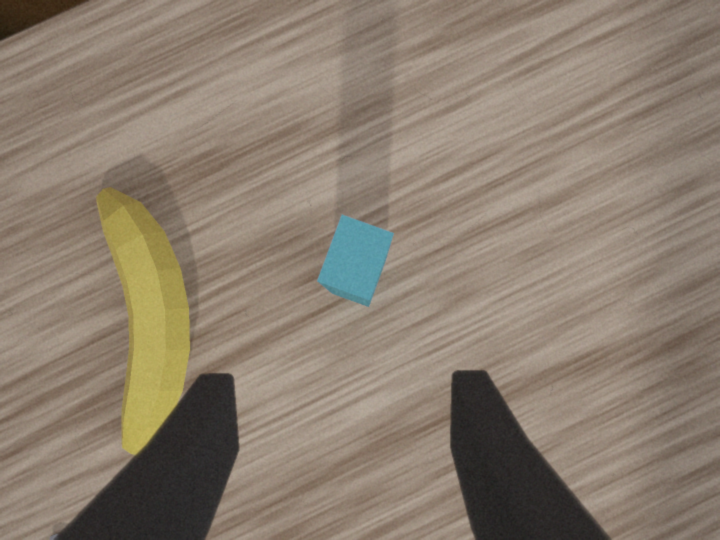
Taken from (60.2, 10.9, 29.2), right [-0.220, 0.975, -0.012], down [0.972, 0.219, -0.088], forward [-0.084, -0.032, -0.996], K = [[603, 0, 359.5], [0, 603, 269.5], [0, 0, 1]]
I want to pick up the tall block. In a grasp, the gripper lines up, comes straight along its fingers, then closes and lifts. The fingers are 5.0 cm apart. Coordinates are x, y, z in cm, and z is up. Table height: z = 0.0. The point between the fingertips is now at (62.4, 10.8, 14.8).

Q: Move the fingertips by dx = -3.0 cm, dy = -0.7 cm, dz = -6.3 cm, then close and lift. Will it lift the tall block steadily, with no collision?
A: No

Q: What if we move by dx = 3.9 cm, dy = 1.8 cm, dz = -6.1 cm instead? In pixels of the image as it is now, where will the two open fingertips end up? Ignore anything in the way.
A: (302, 518) and (455, 516)

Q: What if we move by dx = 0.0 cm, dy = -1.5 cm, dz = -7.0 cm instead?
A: (237, 374) and (380, 372)

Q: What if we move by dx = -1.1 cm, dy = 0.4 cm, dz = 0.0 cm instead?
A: (265, 369) and (477, 367)

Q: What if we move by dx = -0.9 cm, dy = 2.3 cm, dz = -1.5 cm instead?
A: (345, 389) and (538, 387)
